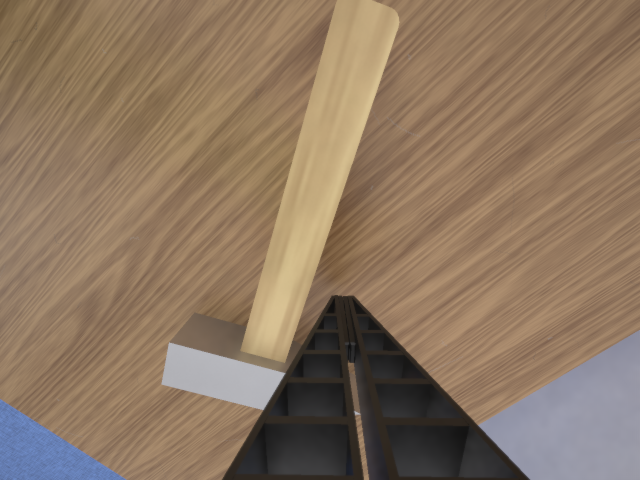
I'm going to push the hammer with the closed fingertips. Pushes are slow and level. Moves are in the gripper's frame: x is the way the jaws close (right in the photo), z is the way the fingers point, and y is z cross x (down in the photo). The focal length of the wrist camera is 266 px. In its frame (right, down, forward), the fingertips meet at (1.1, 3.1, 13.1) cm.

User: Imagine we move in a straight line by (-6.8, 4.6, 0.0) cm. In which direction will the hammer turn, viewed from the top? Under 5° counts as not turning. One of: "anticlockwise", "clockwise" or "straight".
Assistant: anticlockwise
